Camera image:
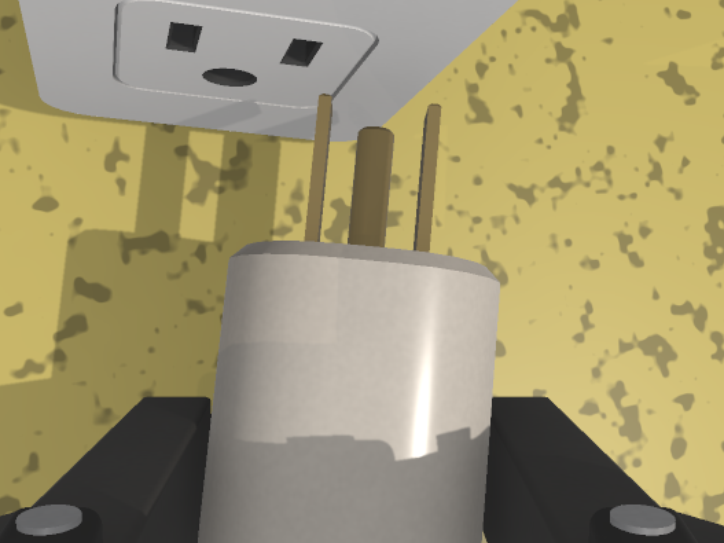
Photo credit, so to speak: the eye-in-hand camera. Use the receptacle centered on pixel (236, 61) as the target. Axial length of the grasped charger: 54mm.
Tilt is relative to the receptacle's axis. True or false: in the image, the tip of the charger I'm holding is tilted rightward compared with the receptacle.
True
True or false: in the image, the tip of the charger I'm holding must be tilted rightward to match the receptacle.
False
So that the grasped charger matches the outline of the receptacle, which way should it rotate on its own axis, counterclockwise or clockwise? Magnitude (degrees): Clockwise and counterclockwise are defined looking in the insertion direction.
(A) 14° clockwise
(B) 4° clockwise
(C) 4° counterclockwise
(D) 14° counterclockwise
A
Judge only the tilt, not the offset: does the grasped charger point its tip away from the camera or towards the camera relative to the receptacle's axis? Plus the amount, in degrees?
Towards, 1°
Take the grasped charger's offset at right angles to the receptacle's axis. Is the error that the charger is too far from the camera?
Yes
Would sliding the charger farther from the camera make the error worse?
Yes
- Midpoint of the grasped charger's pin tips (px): (378, 117)
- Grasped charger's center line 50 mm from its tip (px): (340, 531)
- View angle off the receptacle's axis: 70°
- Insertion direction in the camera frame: [0.04, -0.99, 0.14]
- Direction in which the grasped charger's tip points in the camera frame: [0.09, -0.99, 0.13]
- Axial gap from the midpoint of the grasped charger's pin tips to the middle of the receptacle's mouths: 2.5 mm
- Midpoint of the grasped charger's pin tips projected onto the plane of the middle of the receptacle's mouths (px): (378, 98)
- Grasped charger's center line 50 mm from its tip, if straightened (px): (361, 533)
